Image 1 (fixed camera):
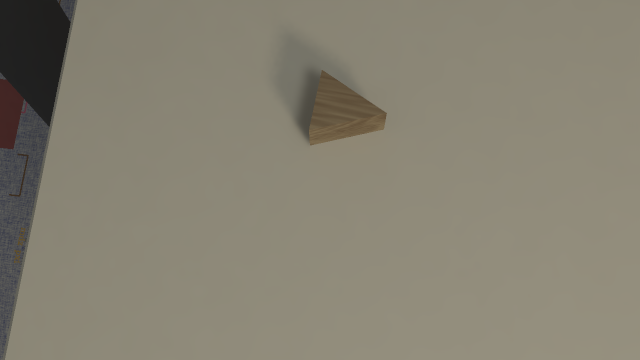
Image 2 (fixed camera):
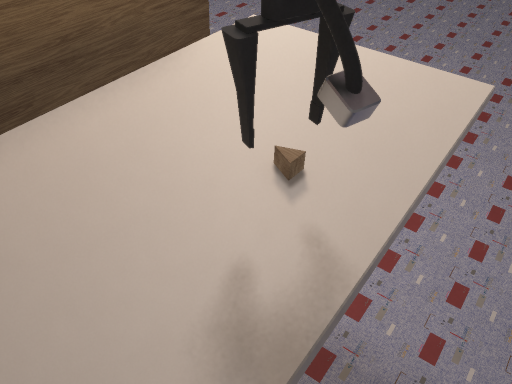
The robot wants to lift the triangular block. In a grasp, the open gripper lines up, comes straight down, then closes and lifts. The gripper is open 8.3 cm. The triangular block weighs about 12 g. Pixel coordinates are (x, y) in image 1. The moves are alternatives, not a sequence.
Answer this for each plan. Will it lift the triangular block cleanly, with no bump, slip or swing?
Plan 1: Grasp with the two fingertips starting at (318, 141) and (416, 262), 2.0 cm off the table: No.
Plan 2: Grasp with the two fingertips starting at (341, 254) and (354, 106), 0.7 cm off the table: No.
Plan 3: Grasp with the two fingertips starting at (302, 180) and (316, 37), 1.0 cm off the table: Yes.
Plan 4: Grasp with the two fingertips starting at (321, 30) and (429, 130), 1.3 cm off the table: No.
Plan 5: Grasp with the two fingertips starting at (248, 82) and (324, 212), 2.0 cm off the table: No.
